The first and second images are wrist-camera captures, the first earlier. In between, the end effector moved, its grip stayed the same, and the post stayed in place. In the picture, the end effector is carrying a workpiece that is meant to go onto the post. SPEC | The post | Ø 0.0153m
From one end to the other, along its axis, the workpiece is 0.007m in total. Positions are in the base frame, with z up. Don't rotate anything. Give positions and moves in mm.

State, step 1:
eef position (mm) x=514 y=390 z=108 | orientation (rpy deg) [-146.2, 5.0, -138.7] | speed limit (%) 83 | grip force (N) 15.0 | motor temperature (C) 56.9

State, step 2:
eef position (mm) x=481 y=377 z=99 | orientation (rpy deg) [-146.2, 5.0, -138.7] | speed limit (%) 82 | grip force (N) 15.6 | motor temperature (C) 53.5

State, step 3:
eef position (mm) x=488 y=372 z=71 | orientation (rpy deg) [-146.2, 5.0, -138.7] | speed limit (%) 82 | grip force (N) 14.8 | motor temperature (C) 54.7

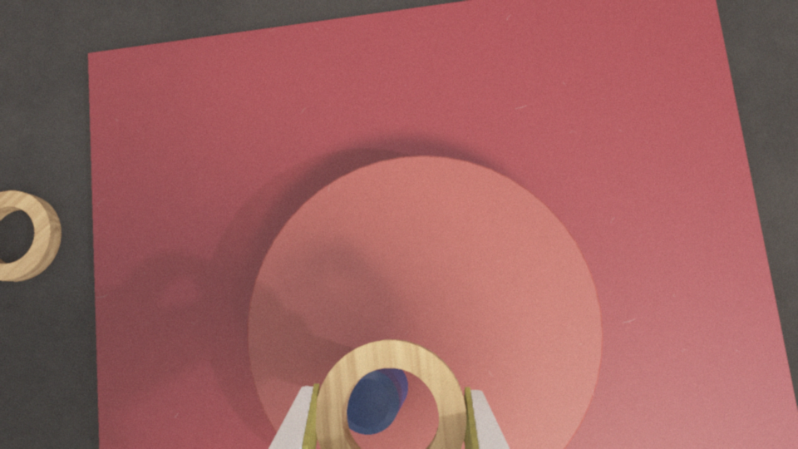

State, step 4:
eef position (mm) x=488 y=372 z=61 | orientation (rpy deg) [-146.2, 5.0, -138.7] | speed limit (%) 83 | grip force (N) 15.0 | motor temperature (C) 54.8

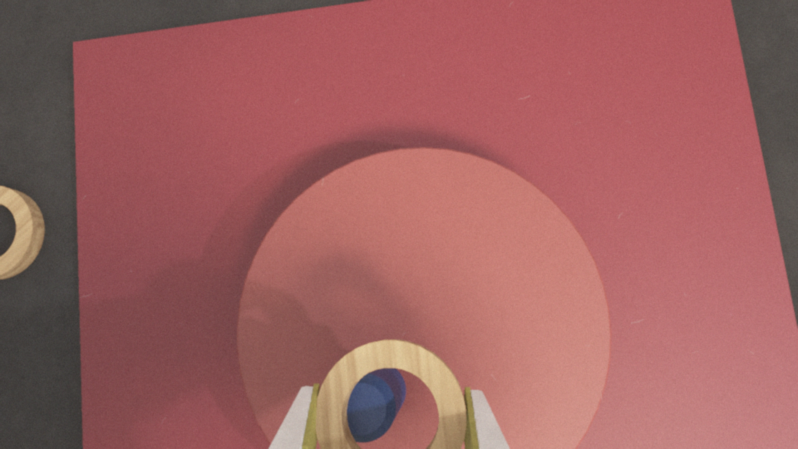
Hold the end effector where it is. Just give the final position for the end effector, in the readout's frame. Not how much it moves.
x=488 y=372 z=61
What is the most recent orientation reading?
[-146.2, 5.0, -138.7]
